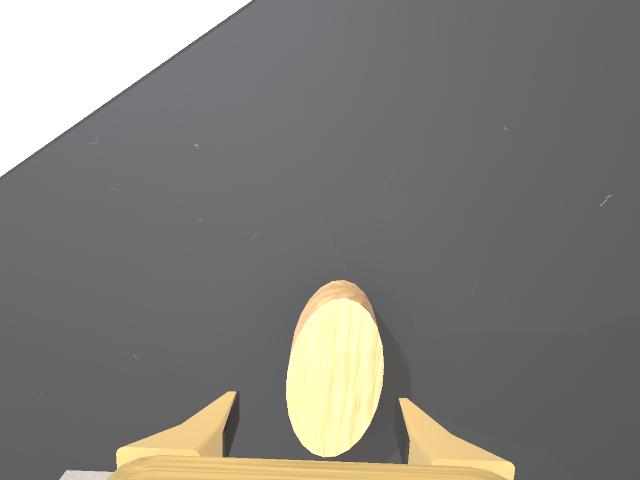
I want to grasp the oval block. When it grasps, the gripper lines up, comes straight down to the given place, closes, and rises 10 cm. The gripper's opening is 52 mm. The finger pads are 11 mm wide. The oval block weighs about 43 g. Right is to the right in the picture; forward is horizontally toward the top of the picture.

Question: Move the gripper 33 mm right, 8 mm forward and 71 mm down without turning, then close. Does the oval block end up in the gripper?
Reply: No.

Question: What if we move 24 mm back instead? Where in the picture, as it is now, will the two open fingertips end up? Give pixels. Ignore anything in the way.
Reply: [241, 468] and [392, 474]

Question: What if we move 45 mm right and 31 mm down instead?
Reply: [366, 363] and [498, 368]
